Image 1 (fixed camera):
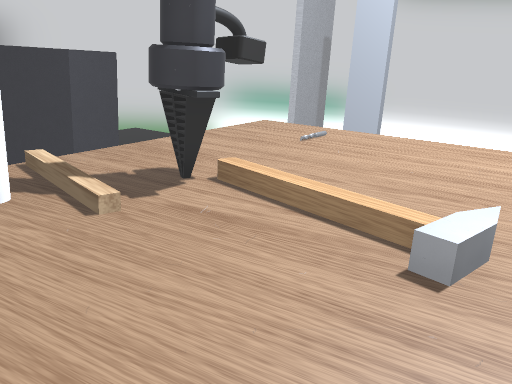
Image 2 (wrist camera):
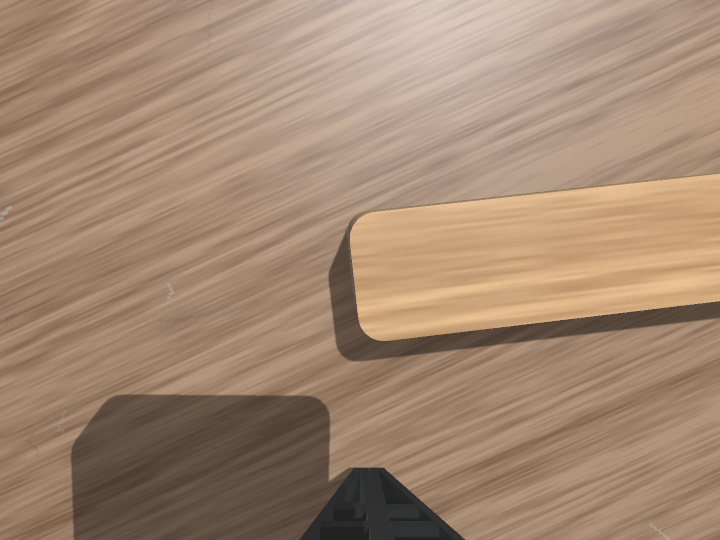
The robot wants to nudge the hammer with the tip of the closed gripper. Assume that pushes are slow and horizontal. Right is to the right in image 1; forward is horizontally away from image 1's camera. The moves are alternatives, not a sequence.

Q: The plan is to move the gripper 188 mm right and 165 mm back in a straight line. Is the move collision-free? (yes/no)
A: no

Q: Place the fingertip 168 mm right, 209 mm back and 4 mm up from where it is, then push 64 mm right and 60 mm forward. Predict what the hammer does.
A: It slides, and turns counterclockwise by about 25° (seen from above).

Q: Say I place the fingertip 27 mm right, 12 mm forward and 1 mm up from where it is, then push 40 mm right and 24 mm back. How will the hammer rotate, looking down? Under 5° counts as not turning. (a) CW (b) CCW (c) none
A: c

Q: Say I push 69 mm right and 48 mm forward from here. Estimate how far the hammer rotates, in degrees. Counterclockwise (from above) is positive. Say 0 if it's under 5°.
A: -12

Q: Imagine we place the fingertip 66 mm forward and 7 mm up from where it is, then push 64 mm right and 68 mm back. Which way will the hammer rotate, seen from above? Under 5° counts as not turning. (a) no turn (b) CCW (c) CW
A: a

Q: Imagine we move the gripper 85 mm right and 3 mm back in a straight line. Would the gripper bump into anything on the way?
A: Yes.
